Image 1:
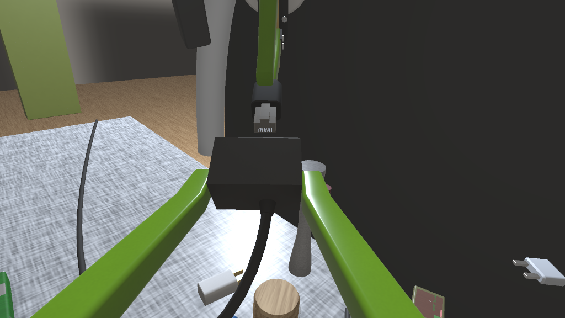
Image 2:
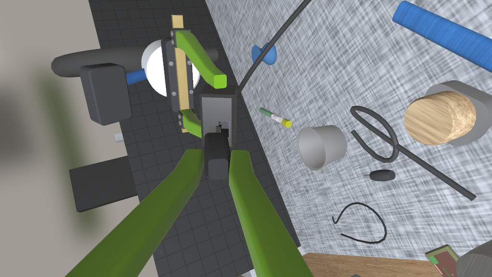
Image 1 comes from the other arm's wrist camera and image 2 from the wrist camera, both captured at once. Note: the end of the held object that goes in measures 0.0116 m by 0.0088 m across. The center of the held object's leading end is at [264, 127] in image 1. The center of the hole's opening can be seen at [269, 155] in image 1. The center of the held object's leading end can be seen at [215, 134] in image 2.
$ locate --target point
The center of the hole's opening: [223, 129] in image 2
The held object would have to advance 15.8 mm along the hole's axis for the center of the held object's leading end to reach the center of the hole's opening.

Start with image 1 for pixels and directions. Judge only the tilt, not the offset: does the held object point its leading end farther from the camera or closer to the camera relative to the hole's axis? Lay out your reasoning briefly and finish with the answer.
Leading end at [264, 127]
30 mm back along its center line: [267, 97]
If it were straight, that would be at [267, 89]
The difference has a component of 6.6 px farther from the camera
At about 1.26 px/mm, that's 6.6 / 1.26 = 5.2 mm
Its back end leans asin(5.2 / 30) = 10° that way, so its leading end points closer to the camera
=> closer

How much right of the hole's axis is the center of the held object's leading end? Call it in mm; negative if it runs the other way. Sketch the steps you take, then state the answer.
Leading end at [264, 127], hole at [269, 155]
Gap along the axis ≈ 15.8 mm
Pushed straight in, it lands at [263, 151]
Its miss has a component of 7.0 px left
Scale that way ≈ 1.95 px/mm
Offset = 7.0 / 1.95 = 3.6 mm
=> -3.6

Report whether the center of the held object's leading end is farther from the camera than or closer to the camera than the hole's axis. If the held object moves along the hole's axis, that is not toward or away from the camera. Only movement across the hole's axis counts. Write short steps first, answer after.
Image 1: leading end at [264, 127], hole at [269, 155]
Image 2: leading end at [215, 134], hole at [223, 129]
Let g be the gap along the axis, d the offset away from image 1's camera, and s the offset to the right in image 1
s ≈ -3.6 mm
In image 1 it looks 15.0 mm out along the axis: 0.81 g - 0.59 d - 0.01 s = 15.0
In image 2 it looks -4.7 mm across the axis (right is positive): 0.95 d + 0.32 s = -4.7
Solving: g = 15.8 mm, d = -3.7 mm
=> closer

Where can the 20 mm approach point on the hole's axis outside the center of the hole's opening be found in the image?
[271, 126]

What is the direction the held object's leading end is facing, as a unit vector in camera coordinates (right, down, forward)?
[-0.01, 0.70, -0.72]

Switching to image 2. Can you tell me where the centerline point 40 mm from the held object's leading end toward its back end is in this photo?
[218, 166]

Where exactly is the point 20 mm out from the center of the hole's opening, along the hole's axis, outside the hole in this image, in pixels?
[220, 142]

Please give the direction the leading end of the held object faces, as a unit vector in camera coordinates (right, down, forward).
[-0.14, -0.44, 0.89]

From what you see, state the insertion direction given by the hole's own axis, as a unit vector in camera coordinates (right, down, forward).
[0.03, -0.44, 0.90]

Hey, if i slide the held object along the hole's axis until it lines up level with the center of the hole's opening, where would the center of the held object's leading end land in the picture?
[218, 125]

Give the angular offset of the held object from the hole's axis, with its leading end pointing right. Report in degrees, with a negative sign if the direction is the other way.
-10

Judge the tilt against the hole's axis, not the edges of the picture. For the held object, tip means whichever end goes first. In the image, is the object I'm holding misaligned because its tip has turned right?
No
